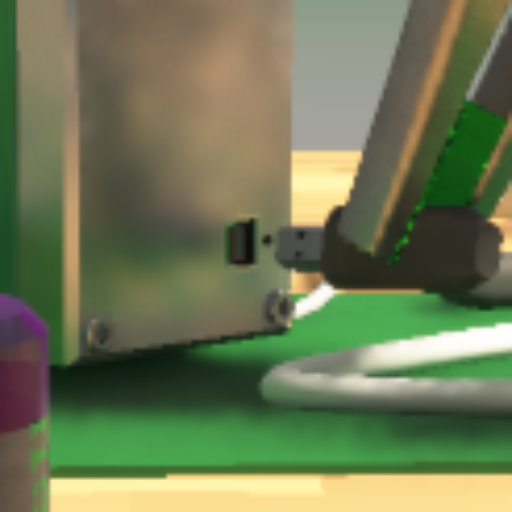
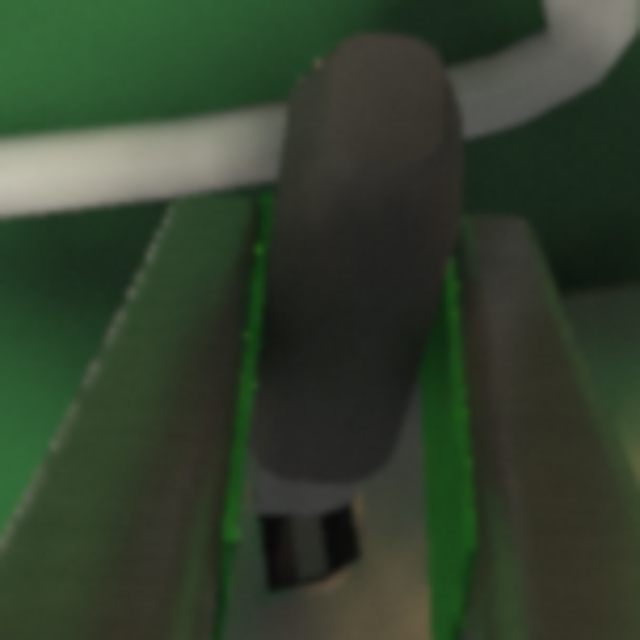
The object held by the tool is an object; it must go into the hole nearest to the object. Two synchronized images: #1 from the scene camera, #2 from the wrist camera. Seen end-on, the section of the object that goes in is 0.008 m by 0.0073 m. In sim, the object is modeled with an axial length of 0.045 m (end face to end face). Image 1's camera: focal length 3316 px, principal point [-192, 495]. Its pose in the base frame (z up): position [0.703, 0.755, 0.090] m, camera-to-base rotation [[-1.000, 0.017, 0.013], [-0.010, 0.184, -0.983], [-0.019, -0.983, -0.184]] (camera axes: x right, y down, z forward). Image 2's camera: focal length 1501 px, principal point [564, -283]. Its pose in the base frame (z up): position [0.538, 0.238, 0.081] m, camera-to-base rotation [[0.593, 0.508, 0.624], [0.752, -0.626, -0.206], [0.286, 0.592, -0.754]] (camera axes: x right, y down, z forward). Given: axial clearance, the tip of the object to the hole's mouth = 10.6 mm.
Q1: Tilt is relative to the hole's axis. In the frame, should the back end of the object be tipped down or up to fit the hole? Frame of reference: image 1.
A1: down
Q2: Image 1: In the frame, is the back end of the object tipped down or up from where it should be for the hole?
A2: up
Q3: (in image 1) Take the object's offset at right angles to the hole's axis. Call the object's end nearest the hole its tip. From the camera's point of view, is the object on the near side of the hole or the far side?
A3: The far side.
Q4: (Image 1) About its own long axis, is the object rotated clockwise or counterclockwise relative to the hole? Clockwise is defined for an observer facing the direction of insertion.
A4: clockwise
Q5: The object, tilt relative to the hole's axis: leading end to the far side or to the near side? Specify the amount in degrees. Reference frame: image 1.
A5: 0 degrees
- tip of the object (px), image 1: [289, 247]
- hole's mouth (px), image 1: [241, 243]
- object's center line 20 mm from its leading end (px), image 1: [376, 248]
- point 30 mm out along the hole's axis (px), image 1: [368, 256]
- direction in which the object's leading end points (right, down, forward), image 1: [-0.64, -0.07, 0.76]
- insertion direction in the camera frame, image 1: [-0.63, -0.13, 0.76]
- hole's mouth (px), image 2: [308, 530]
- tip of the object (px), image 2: [309, 461]
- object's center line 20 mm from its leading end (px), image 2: [338, 321]
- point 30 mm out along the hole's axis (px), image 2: [353, 308]
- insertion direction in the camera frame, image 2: [-0.20, 0.81, 0.56]
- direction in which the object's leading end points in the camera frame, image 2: [-0.20, 0.77, 0.61]
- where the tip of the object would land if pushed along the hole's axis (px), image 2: [296, 532]
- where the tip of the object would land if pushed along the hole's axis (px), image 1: [245, 243]
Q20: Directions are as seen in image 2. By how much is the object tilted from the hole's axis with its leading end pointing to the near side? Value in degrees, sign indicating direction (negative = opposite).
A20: -4
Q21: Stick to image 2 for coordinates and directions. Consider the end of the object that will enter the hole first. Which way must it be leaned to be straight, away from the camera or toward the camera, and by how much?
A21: Toward the camera, 4°
